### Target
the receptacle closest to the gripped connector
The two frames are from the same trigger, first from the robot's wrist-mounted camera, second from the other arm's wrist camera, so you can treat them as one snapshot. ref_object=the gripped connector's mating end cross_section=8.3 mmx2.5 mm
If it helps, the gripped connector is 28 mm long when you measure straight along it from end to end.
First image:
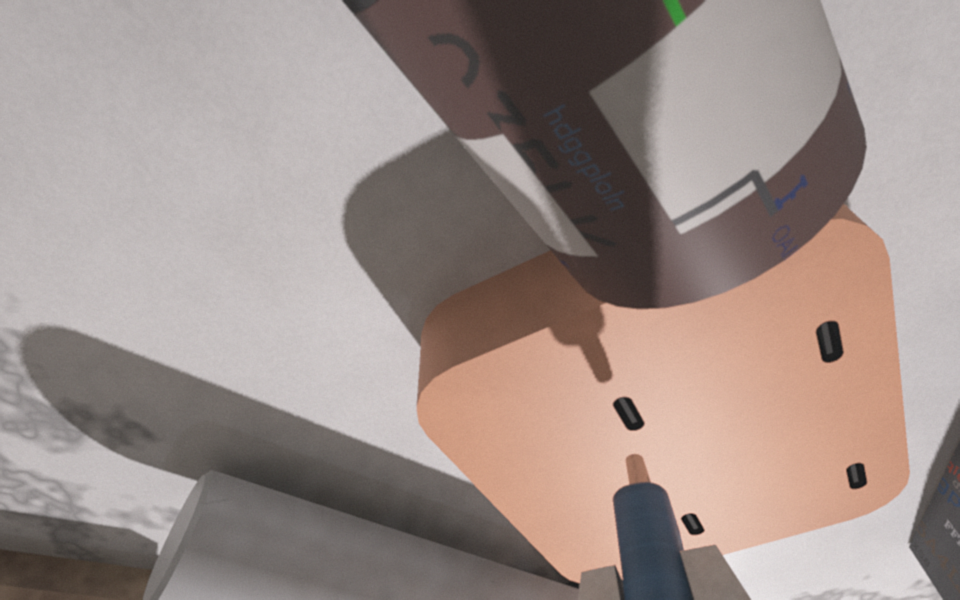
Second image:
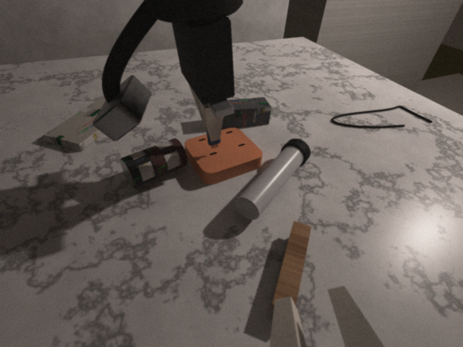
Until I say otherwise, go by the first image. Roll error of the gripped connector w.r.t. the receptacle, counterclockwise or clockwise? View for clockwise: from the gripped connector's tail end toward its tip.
Clockwise
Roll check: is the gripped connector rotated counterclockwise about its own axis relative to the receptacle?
No
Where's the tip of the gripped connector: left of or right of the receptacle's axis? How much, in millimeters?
Left, 1.1 mm
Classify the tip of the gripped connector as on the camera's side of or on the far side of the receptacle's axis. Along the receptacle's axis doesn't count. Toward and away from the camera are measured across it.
Far side
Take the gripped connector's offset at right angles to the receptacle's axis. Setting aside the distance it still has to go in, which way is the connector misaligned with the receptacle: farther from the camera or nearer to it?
Farther
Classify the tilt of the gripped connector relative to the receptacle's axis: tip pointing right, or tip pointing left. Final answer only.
Right
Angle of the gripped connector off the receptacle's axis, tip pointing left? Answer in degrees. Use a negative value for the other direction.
-5
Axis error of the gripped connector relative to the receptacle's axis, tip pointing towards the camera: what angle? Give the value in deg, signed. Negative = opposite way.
-7
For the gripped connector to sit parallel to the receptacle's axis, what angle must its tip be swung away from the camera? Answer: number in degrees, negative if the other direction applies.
-7
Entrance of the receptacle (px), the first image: (629, 414)
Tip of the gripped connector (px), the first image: (638, 471)
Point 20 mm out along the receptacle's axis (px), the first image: (666, 536)
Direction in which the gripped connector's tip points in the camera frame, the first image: [0.08, -0.56, 0.82]
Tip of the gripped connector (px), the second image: (214, 147)
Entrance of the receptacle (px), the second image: (213, 153)
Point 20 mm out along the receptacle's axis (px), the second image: (213, 138)
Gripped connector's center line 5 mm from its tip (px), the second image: (214, 144)
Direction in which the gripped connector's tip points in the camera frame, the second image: [0.03, 0.66, 0.75]
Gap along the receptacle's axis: 9.1 mm
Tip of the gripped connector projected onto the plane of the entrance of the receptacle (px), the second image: (214, 153)
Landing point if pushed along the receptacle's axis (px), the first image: (624, 422)
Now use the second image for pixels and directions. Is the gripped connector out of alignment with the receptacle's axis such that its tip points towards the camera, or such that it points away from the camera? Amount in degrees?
Away, 7 degrees
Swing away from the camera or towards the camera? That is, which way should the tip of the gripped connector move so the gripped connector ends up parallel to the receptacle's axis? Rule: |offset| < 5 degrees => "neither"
Towards
